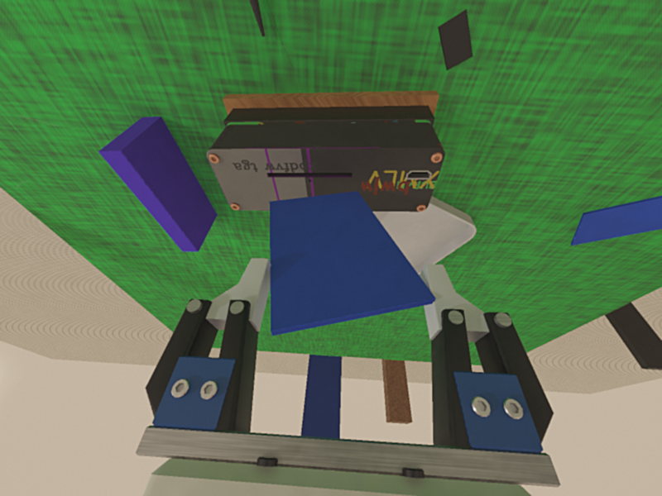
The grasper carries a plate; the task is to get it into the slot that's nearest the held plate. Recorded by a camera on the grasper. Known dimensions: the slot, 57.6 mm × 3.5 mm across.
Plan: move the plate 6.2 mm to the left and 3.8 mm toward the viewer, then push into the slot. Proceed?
Not yet. Tilt the plate's back end 12 degrees to the left and 17 degrees away from the viewer, pivoting on its leading end. Then make that move, and push it straight in.
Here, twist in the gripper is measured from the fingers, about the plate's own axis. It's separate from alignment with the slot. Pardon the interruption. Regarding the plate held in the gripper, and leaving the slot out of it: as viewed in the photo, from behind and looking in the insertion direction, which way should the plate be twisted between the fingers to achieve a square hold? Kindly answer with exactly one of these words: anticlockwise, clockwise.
clockwise
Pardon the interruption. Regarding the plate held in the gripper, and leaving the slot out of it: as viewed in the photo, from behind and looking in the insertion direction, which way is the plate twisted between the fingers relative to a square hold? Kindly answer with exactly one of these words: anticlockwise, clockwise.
anticlockwise
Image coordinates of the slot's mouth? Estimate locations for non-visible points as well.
[309, 175]
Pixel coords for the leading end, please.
[314, 197]
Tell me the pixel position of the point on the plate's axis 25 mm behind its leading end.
[321, 216]
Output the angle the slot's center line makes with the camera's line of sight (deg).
35
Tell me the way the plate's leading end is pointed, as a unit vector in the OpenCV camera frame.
[-0.21, -0.56, 0.80]
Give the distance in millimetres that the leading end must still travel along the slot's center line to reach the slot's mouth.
17.7 mm
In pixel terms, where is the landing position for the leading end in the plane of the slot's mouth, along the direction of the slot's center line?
[317, 181]
